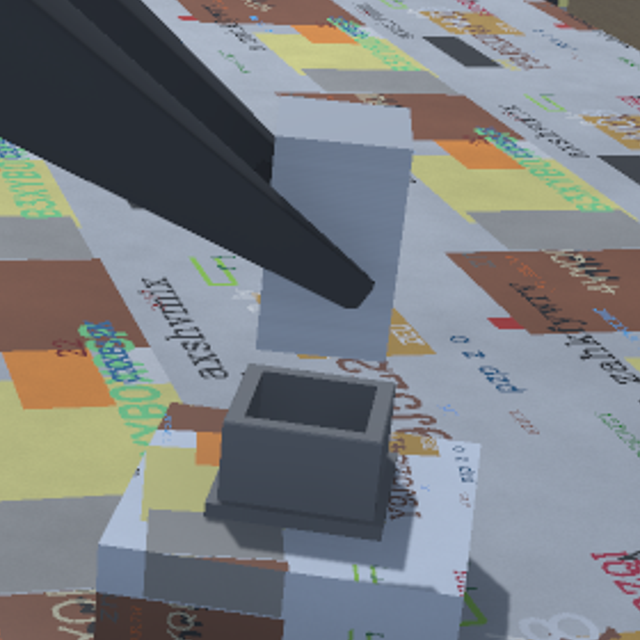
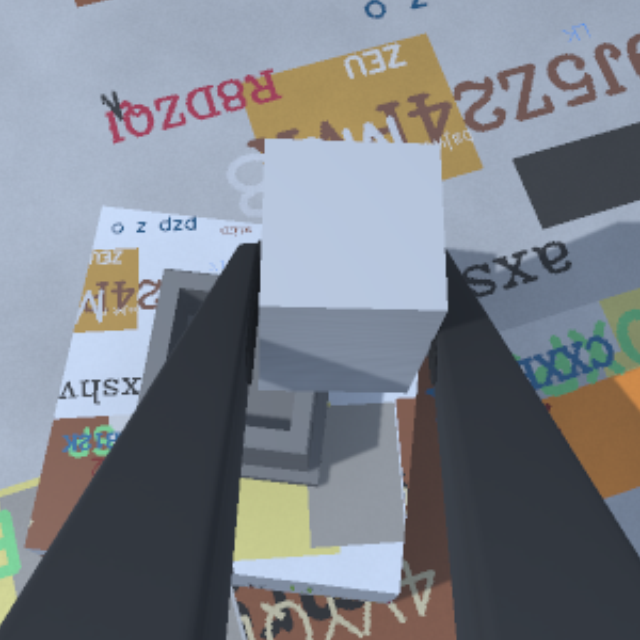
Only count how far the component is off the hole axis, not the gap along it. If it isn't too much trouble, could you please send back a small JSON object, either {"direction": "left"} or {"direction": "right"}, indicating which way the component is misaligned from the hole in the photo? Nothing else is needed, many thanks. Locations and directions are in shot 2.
{"direction": "right"}

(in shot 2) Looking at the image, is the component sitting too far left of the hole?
No

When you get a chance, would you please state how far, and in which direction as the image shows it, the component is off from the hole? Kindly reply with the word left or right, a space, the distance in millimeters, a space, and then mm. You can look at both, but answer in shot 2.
right 17.0 mm

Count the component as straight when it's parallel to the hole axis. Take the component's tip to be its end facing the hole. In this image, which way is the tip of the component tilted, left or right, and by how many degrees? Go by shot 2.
Left, 3 degrees

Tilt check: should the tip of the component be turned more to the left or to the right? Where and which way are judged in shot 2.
right

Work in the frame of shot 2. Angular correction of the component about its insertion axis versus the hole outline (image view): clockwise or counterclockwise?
clockwise

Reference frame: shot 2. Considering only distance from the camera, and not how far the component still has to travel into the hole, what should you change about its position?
Move it farther from the camera

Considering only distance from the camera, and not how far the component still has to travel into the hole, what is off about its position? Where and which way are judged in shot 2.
It is too close to the camera
